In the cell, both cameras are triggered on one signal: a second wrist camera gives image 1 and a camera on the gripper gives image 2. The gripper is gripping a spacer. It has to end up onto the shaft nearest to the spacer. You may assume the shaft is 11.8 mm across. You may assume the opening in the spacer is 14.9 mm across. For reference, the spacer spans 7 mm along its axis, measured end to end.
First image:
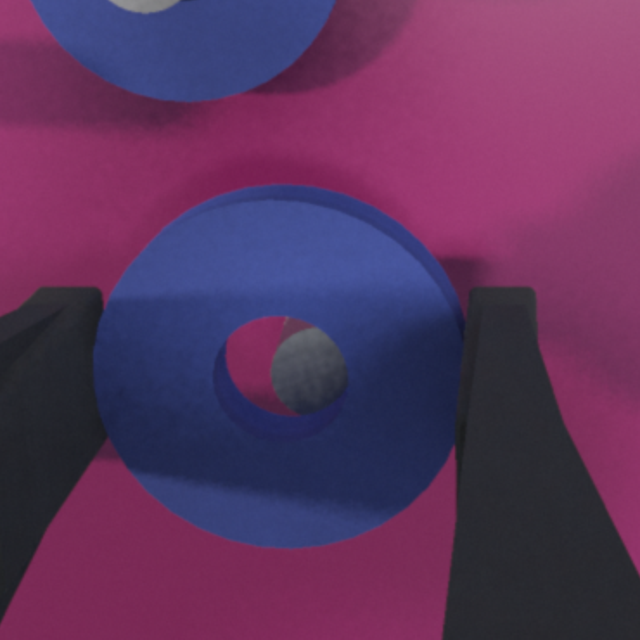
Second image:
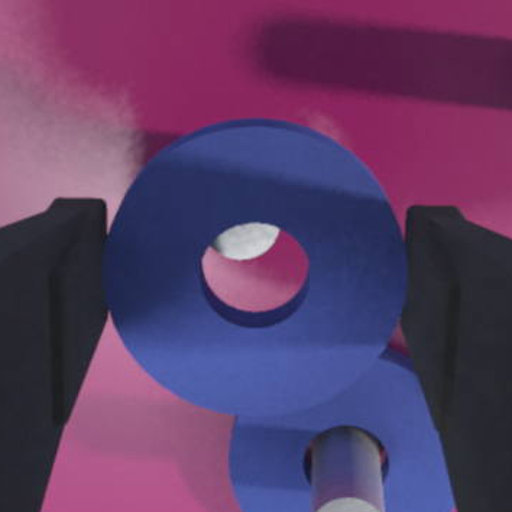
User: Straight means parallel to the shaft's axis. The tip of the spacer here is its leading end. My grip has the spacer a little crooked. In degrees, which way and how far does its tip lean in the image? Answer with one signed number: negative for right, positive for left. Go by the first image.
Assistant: -3.1°
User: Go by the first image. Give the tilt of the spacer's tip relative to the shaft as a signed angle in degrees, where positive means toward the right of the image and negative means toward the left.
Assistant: +3.1°
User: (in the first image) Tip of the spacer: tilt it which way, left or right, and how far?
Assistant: 3.1° to the left
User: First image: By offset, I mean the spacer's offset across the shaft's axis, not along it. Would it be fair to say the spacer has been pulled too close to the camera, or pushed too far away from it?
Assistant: pulled
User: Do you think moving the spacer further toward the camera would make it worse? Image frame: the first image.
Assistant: Yes
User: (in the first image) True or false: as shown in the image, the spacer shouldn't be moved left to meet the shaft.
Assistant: True
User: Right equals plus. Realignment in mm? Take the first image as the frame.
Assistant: 4 mm
